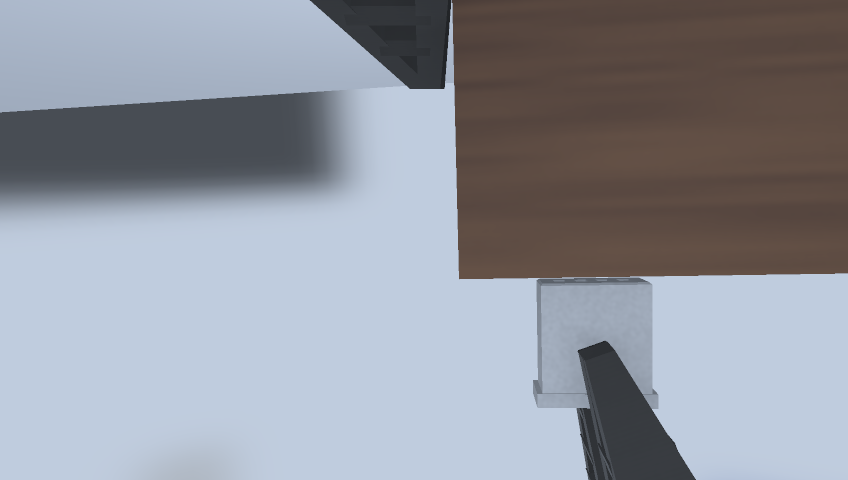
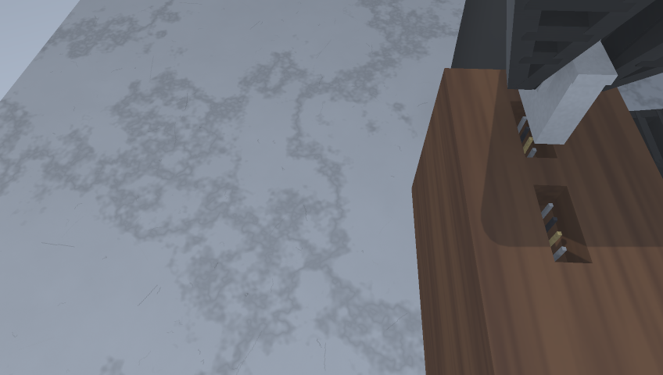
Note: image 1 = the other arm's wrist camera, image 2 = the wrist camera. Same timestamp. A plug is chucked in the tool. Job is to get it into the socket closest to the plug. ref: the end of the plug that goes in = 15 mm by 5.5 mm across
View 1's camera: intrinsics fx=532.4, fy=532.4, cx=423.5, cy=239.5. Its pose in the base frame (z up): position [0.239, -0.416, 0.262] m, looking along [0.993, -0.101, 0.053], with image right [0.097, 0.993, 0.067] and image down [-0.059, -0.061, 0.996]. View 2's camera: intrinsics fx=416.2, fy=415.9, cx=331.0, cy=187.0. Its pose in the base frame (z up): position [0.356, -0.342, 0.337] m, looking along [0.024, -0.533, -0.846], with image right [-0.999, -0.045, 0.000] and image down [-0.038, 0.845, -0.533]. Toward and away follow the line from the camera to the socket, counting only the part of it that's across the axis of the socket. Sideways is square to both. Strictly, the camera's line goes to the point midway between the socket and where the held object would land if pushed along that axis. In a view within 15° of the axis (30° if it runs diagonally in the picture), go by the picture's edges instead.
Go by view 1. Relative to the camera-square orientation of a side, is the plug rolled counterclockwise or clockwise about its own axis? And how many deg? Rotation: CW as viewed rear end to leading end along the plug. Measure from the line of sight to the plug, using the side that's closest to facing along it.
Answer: clockwise, 11.8°
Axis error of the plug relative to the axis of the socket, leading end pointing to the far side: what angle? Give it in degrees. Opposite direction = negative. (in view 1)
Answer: 0.0
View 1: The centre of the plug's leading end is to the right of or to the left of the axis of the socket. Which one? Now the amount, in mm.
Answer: 0.0 mm
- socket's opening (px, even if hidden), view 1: (591, 256)
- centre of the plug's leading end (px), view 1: (591, 280)
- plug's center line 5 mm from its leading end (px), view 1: (591, 314)
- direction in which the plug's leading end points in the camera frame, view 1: [-0.03, -1.00, -0.06]
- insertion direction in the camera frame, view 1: [-0.03, -1.00, -0.06]
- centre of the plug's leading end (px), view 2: (539, 116)
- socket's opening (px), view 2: (532, 128)
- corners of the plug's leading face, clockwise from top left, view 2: (517, 90), (544, 90), (563, 145), (533, 144)
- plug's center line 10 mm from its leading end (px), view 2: (561, 77)
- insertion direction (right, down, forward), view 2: [0.00, 0.57, 0.82]
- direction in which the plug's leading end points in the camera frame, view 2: [0.00, 0.57, 0.82]
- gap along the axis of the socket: 3.4 mm
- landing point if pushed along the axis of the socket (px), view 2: (532, 128)
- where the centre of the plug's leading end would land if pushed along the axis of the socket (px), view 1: (591, 256)
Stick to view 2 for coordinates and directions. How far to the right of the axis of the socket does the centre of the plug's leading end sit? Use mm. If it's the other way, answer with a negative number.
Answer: 0.0
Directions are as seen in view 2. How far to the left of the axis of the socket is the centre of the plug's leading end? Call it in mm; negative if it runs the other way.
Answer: 0.0
